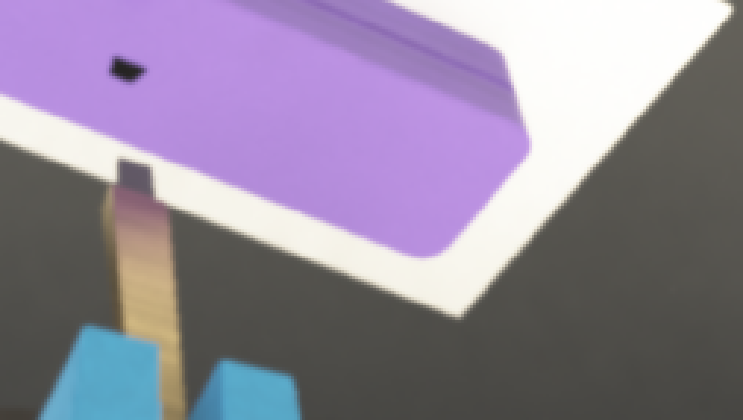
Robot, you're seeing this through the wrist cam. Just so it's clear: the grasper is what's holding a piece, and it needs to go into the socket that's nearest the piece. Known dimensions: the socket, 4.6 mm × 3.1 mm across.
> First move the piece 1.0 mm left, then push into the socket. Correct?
Not yet. Swing the piece's rear end 3 deg left and 19 deg away from the camera, pivoting on its tip. Twist it 8 deg clockwise, as seen from its rear end. Then make that move, and push it straight in.
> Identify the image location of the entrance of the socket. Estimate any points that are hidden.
(125, 70)
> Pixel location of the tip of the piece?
(131, 171)
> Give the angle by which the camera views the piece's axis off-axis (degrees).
25 deg
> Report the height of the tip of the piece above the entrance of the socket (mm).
16.2 mm
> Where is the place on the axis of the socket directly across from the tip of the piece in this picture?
(122, 168)
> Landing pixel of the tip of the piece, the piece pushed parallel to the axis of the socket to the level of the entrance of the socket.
(133, 73)
